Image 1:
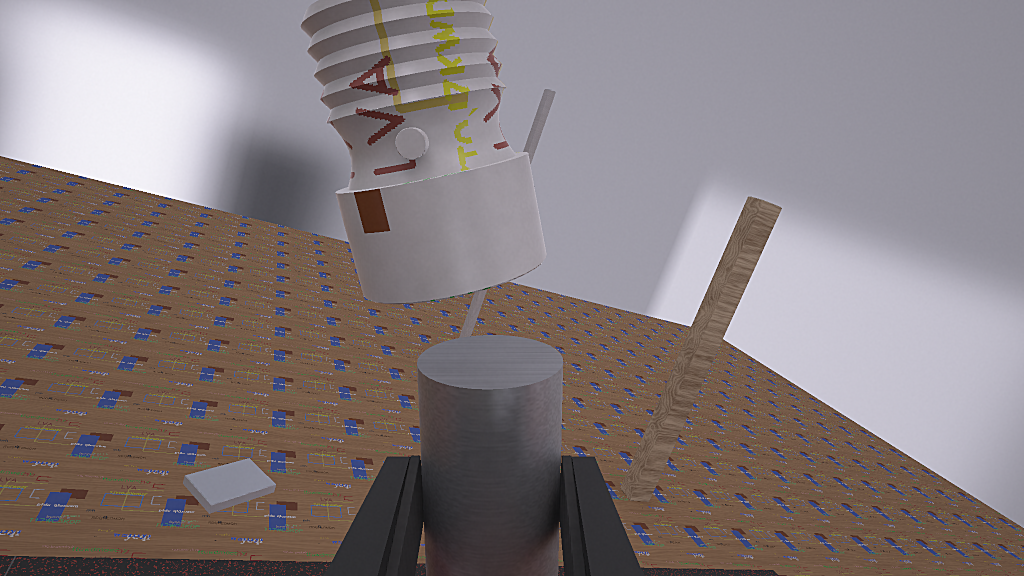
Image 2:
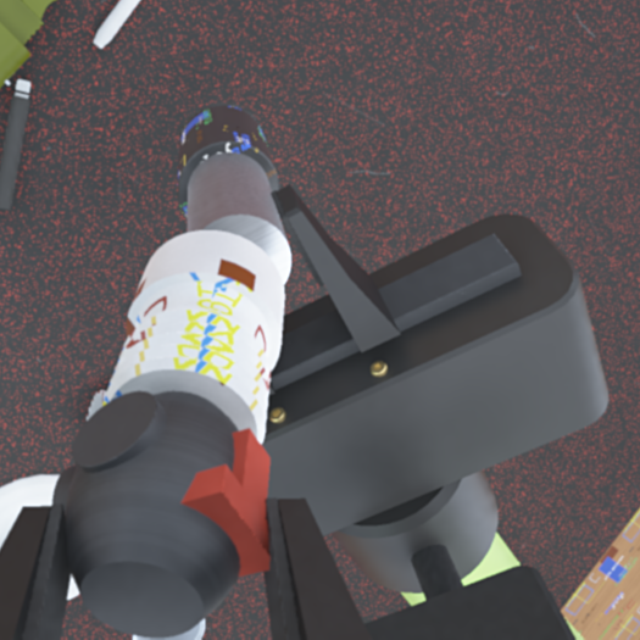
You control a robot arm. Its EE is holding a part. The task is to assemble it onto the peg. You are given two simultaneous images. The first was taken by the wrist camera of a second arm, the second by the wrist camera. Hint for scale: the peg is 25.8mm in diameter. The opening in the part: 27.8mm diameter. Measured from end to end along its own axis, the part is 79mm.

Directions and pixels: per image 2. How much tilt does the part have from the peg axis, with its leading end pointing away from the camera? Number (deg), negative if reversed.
-5
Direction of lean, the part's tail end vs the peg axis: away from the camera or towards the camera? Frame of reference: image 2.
away
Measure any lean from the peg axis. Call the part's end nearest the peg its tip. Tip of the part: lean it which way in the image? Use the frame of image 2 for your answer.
Left
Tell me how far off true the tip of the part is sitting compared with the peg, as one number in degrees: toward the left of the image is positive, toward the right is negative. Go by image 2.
-10°
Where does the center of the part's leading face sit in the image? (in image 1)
(455, 272)
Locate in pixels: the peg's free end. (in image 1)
(490, 358)
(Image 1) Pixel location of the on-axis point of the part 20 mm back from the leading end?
(429, 158)
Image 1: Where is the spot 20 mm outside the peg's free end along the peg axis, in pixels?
(489, 247)
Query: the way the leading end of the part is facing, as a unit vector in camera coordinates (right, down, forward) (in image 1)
[0.19, 0.94, 0.27]
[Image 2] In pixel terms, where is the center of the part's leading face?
(213, 292)
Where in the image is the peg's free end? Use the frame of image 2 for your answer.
(239, 263)
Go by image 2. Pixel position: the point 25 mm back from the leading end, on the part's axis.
(197, 360)
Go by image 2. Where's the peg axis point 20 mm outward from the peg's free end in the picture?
(244, 301)
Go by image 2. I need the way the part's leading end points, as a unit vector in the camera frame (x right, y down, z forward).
[0.13, -0.54, 0.83]
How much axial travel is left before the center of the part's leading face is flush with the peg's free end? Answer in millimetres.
15 mm
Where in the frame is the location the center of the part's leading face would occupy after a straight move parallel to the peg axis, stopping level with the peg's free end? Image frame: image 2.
(211, 264)
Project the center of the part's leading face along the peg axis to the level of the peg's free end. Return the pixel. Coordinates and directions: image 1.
(457, 352)
